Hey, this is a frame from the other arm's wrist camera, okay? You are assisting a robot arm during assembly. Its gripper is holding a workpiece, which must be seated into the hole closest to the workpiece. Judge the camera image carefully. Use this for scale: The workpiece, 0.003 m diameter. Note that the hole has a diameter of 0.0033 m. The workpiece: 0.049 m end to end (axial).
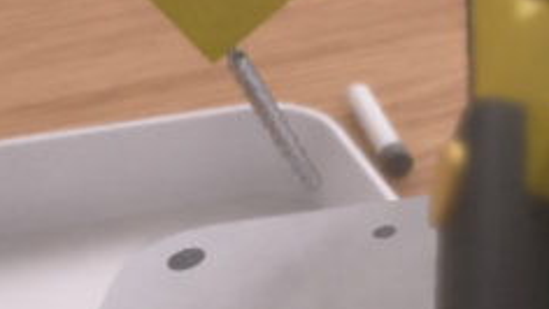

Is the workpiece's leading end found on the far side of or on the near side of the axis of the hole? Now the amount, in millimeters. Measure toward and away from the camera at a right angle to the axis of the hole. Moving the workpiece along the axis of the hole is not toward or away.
5 mm to the far side
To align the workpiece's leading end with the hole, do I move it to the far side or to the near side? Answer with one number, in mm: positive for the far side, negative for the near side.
-5
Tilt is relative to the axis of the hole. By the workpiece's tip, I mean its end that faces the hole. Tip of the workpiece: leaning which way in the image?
Right
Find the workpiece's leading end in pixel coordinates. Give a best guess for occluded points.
(313, 186)
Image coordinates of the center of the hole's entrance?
(384, 232)
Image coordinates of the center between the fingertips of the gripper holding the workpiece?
(161, 2)
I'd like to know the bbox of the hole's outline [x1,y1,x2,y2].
[373, 225, 396, 238]
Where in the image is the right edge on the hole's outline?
(396, 229)
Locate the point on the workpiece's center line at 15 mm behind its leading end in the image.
(260, 99)
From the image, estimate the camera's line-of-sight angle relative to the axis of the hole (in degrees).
59
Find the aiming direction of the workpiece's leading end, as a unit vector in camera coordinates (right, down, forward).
[0.43, 0.76, 0.49]
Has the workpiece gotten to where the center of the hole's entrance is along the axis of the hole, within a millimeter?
no
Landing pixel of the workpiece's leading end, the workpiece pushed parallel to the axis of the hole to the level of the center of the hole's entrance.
(324, 227)
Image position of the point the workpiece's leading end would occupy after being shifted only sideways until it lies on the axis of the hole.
(374, 190)
